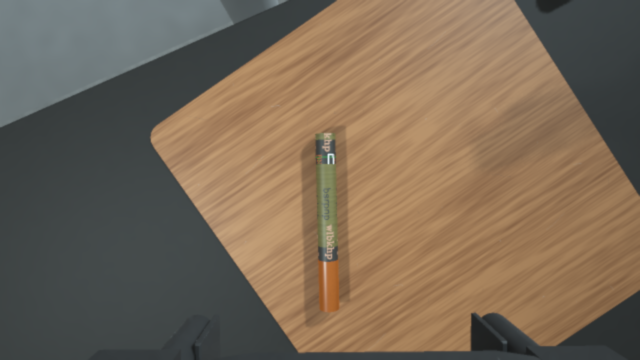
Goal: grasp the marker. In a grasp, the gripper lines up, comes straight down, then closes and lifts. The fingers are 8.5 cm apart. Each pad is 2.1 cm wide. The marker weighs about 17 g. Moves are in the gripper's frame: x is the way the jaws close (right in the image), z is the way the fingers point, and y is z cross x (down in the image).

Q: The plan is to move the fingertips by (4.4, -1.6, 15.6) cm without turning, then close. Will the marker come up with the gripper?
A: No.

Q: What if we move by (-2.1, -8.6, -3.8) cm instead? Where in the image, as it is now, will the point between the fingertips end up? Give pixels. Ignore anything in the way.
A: (267, 48)
